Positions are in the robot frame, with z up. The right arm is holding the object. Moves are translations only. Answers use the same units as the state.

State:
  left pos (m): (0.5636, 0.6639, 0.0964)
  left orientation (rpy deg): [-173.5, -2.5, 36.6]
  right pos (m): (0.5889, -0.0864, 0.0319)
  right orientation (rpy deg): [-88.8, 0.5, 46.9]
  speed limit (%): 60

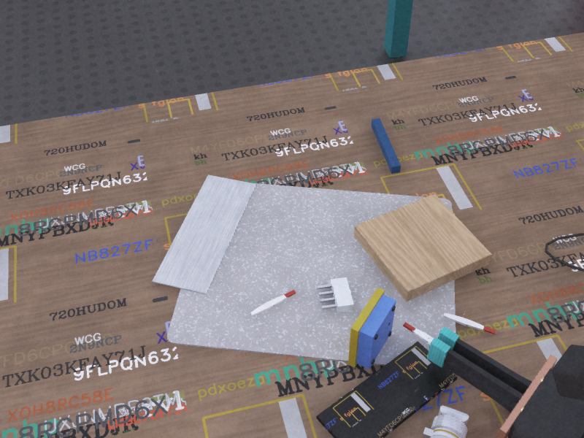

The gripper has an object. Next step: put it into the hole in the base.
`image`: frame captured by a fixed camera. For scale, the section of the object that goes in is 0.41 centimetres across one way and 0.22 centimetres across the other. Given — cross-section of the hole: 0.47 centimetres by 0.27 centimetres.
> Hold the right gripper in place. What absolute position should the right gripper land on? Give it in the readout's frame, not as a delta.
(0.5889, -0.0864, 0.0319)
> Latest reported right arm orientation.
[-88.8, 0.5, 46.9]
